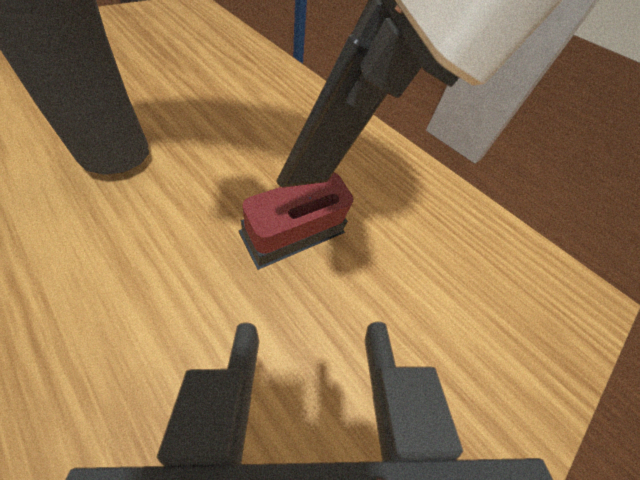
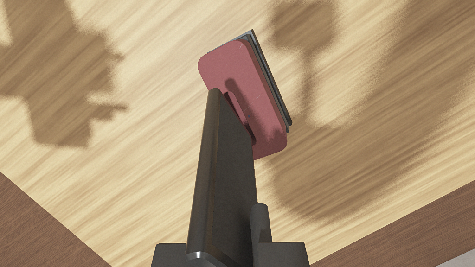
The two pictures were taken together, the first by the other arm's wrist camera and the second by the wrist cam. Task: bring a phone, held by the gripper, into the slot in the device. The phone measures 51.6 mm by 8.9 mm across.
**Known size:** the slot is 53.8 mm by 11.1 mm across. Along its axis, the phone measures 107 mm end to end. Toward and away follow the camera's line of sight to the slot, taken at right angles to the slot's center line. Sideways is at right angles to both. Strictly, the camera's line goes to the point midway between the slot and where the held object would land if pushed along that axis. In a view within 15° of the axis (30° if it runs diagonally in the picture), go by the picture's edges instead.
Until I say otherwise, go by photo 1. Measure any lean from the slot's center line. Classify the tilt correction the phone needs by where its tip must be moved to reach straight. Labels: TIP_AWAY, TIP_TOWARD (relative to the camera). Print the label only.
TIP_AWAY
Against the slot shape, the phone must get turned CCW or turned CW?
CW
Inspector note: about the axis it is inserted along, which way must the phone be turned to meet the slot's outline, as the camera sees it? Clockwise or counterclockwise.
clockwise
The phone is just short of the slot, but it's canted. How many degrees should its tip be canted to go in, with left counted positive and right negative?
-14°
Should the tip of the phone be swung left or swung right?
It should be swung right.
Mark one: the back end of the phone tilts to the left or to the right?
right
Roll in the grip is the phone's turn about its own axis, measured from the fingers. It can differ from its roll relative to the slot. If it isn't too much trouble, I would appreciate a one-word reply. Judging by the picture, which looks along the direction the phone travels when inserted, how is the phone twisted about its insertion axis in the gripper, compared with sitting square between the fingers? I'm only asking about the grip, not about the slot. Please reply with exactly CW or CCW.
CCW
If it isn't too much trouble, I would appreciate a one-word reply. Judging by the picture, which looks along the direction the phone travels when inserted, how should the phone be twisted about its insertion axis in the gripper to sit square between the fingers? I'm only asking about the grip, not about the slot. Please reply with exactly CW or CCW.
CW
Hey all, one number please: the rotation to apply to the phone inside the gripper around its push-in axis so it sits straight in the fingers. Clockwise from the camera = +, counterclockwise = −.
30°
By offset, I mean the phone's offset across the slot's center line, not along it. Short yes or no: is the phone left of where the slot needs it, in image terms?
Yes
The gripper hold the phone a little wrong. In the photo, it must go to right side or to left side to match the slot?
Right side
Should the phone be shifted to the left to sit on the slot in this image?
No
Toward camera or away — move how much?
5.2 mm away from the camera.
